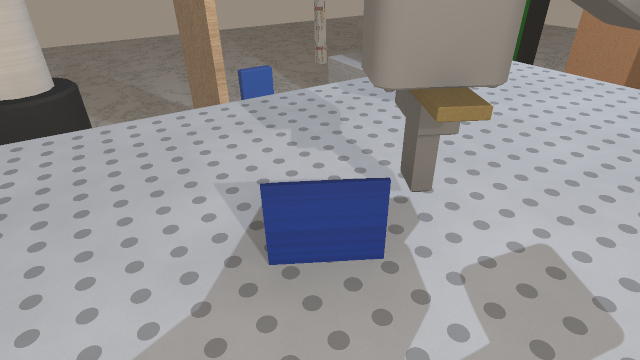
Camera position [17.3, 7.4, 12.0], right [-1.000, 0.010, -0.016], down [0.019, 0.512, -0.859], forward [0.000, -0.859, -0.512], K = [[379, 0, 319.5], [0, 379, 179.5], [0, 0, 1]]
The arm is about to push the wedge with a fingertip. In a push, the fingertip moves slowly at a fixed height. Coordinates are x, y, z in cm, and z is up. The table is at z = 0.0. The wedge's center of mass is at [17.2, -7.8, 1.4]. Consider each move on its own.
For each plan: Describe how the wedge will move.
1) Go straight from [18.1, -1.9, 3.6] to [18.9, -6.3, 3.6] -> It slides, and turns clockwise by about 20° (seen from above).
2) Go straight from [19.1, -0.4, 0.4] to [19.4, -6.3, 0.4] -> It slides, and turns clockwise by about 30° (seen from above).
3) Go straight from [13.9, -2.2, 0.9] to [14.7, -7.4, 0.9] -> It slides, and turns counterclockwise by about 40° (seen from above).
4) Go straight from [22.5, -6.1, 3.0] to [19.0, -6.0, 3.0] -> It slides, and turns counterclockwise by about 5° (seen from above).
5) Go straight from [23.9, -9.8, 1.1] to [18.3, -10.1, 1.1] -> It slides, and turns clockwise by about 20° (seen from above).
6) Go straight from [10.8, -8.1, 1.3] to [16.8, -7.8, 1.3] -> It slides along with almost no turn.
